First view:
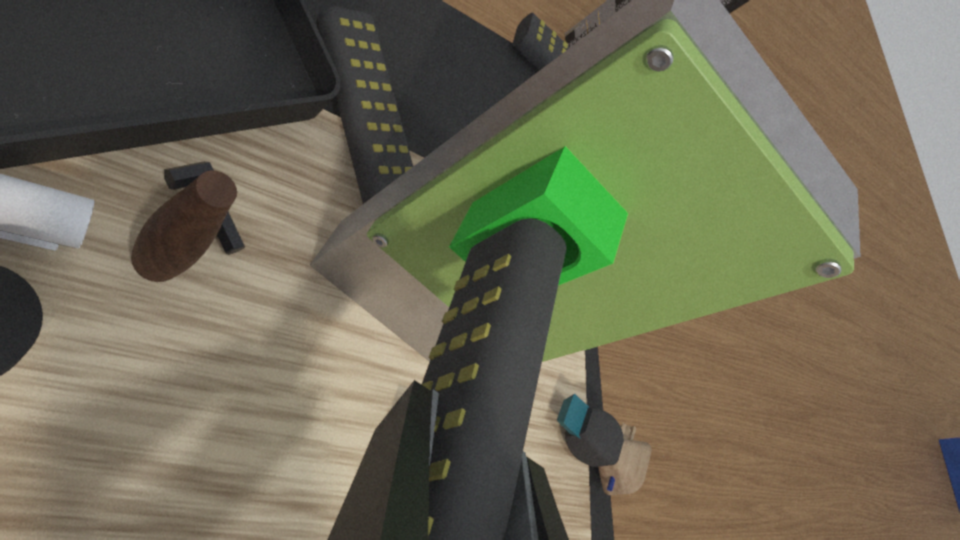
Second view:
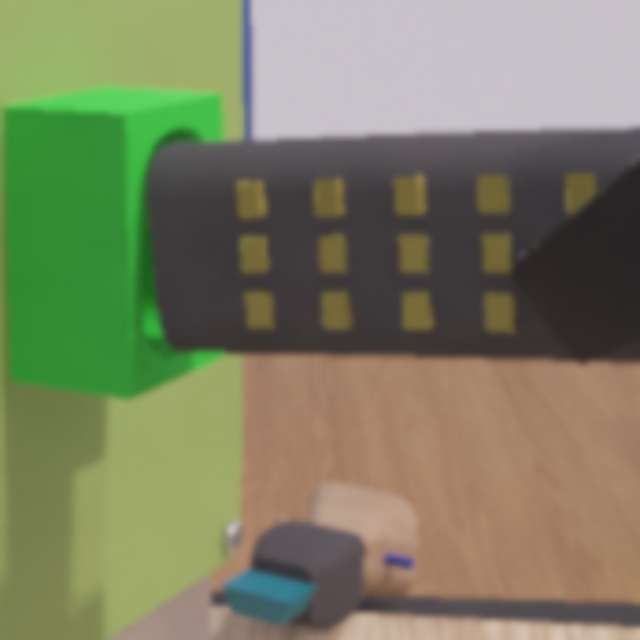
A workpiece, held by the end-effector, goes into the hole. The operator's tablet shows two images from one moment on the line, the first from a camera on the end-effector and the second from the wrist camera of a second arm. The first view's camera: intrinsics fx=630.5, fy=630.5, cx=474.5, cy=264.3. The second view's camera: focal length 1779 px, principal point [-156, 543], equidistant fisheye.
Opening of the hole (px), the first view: [526, 254]
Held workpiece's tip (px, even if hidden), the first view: [516, 251]
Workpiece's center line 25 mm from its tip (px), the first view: [497, 315]
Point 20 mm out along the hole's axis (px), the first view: [505, 304]
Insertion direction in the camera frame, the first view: [0.35, -0.71, 0.61]
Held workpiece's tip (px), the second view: [178, 248]
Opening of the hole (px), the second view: [178, 242]
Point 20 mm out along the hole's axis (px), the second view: [296, 255]
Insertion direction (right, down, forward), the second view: [-0.77, -0.18, 0.61]
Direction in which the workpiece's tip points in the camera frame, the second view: [-0.79, -0.07, 0.61]
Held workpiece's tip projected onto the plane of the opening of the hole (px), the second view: [166, 246]
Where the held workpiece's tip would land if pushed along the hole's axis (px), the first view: [518, 247]

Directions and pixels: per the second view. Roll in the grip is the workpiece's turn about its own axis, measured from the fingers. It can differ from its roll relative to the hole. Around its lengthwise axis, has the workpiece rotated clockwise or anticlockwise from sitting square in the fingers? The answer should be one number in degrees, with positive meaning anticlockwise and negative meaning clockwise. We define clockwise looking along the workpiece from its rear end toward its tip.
-14

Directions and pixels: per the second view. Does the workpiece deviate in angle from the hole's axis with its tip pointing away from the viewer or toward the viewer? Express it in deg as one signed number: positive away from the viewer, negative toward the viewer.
-1

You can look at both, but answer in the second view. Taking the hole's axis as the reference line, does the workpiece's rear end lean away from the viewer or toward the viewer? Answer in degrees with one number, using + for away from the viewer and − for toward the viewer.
1

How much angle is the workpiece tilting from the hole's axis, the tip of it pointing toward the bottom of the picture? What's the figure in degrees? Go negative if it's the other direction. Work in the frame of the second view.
7

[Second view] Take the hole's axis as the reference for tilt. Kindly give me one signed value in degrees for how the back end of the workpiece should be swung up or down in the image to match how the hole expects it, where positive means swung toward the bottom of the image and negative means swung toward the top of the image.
+7°

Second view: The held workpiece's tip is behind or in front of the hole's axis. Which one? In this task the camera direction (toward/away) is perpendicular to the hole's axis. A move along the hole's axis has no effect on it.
In front

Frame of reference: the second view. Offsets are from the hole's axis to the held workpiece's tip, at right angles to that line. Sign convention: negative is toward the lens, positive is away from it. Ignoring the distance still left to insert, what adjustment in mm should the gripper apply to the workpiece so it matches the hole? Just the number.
3.6
